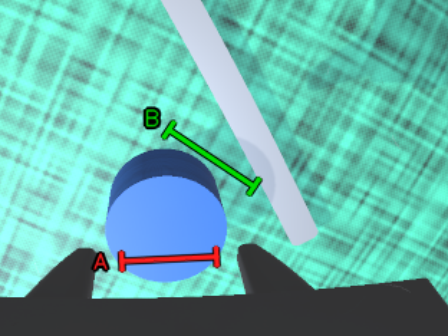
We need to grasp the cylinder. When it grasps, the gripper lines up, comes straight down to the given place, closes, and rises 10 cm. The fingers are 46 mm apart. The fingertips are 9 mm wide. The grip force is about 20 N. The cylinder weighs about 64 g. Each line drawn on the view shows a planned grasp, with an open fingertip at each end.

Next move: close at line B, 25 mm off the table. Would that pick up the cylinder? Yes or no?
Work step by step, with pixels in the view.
Open fingertips: [168, 129] and [254, 186]
Way in: clear.
Between the pads: nothing. They close 6 mm to the side of it.
Answer: No
